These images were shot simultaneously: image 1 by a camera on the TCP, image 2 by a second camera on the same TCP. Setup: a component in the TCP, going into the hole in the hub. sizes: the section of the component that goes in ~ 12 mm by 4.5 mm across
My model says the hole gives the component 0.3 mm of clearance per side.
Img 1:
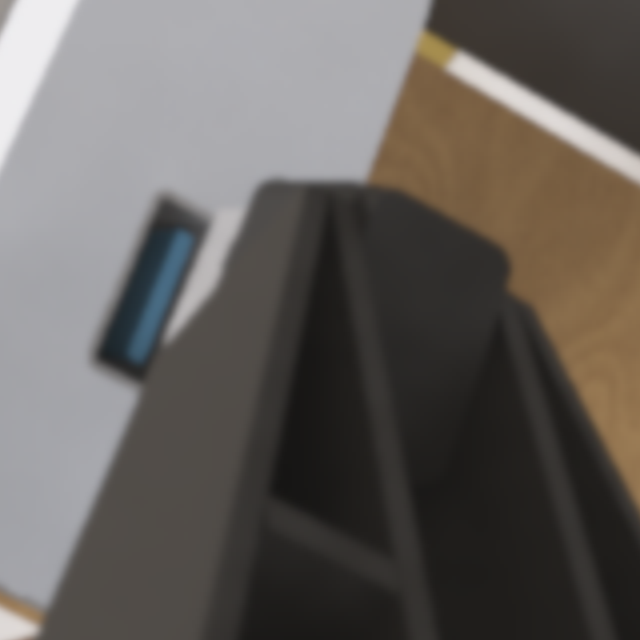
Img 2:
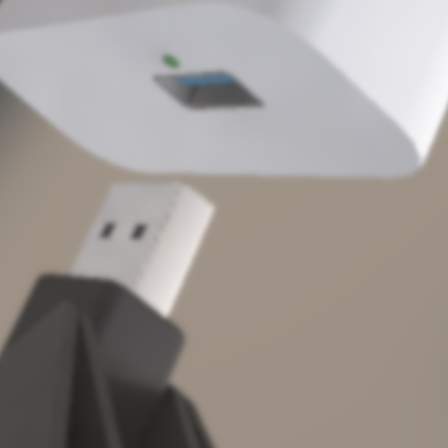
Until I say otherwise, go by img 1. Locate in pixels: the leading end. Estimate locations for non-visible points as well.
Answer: (211, 302)
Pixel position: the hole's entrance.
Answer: (155, 290)
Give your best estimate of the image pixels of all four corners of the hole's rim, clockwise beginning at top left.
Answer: (161, 194), (215, 224), (149, 389), (91, 359)
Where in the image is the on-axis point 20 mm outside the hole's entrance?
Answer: (268, 301)
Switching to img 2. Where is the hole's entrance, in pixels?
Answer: (206, 91)
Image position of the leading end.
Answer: (162, 193)
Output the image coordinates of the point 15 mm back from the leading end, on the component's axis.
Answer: (98, 331)
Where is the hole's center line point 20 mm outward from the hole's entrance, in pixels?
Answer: (120, 259)
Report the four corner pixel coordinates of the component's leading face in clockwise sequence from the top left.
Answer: (112, 181), (183, 180), (215, 206), (143, 205)
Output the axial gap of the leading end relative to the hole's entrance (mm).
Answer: 12.1 mm
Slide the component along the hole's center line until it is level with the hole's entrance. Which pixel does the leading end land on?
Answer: (213, 93)
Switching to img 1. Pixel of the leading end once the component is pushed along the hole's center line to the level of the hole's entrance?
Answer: (146, 295)
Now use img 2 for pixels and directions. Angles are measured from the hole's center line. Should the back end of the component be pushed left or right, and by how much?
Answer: Left, 2.1°
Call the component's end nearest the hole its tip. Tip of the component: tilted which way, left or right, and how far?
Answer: 2.1° to the left
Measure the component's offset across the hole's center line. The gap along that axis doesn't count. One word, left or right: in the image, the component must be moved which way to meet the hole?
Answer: left
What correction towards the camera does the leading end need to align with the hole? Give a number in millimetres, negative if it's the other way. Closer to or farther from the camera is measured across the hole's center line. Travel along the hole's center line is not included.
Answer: -0.3
